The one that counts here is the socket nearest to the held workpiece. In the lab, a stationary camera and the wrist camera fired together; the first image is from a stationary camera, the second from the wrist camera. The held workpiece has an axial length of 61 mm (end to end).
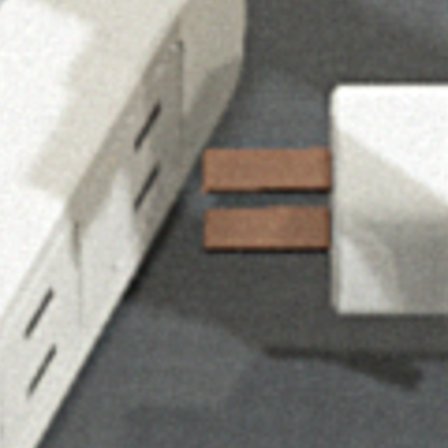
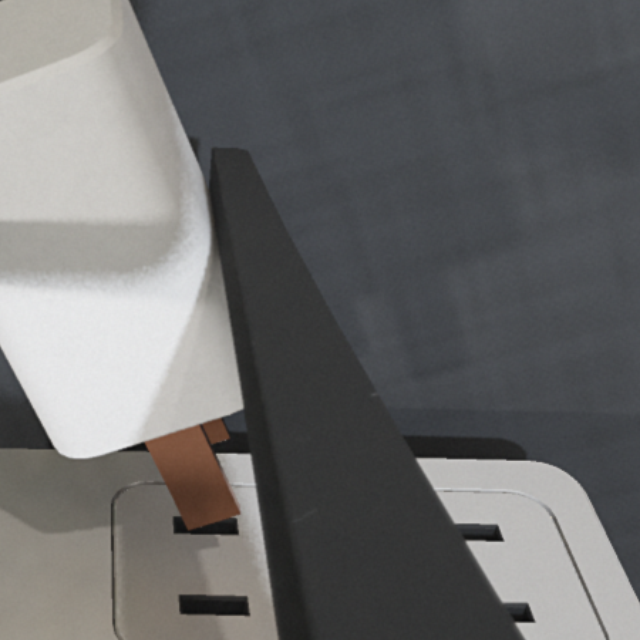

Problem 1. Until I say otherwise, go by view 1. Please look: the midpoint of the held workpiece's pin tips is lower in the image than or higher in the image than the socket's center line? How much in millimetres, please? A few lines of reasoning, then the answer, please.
Tip at (202, 201), socket at (146, 157)
Gap along the axis ≈ 8.0 mm
Pushed straight in, it lands at (146, 181)
Its miss has a component of 22.3 px toward the bottom of the picture
Scale that way ≈ 7.7 px/mm
Offset = 22.3 / 7.7 = 2.9 mm
Final answer: 2.9 mm lower
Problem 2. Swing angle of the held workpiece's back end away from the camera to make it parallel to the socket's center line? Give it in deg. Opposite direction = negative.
-12
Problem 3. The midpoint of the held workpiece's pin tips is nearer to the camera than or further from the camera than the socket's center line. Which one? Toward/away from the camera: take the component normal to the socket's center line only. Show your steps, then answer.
View 1: tip at (202, 201), socket at (146, 157)
View 2: tip at (210, 480), socket at (209, 564)
Let g be the gap along the axis, d the offset away from view 1's camera, and s the offset downward in view 1
s ≈ 2.9 mm
In view 1 it looks 8.8 mm out along the axis: 0.97 g + 0.25 d = 8.8
In view 2 it looks -0.7 mm across the axis (right is positive): -0.68 d + 0.73 s = -0.7
Solving: g = 8.0 mm, d = 4.1 mm
Final answer: Further
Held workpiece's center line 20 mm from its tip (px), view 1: (356, 200)
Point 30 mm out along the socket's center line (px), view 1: (362, 235)
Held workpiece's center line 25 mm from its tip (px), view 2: (133, 318)
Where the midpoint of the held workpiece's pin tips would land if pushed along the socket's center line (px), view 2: (206, 533)
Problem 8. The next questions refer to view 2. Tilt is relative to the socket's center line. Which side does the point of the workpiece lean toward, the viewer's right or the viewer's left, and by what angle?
The viewer's right, 23°
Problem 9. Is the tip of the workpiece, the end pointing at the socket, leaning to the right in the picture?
Yes
